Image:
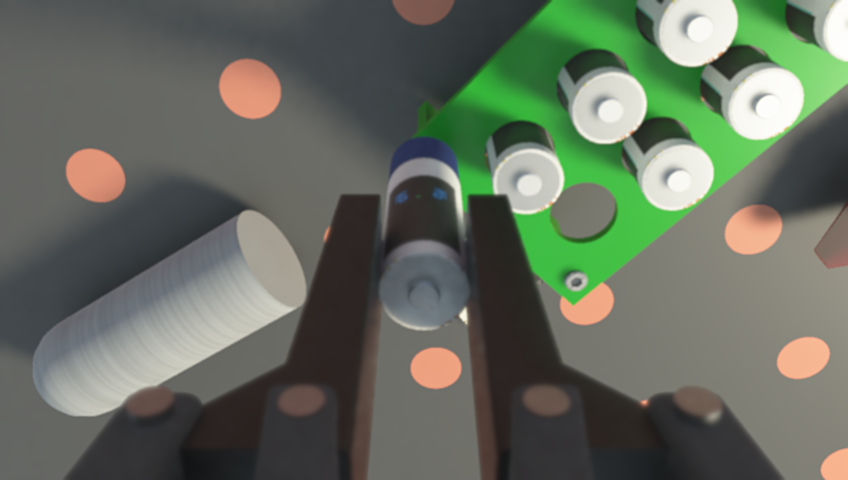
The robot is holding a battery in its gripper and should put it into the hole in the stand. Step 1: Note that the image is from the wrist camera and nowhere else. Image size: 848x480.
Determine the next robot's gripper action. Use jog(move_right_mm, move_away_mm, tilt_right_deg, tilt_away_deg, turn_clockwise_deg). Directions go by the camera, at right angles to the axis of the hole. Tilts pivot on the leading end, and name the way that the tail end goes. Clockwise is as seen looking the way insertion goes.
jog(31.7, 23.1, 0, 0, 0)
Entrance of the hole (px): [583, 213]
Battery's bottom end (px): [423, 167]
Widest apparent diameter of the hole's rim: 69 px
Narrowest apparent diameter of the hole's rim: 59 px
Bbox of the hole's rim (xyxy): [549, 182, 617, 243]
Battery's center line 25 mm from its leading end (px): [423, 220]
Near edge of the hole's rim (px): [578, 183]
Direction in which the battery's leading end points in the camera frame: [0.00, -0.47, 0.88]
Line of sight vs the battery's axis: 23 deg
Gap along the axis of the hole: 0.0076 m
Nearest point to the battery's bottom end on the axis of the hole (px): [589, 228]
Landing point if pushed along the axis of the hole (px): [423, 154]
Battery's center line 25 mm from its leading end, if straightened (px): [423, 220]
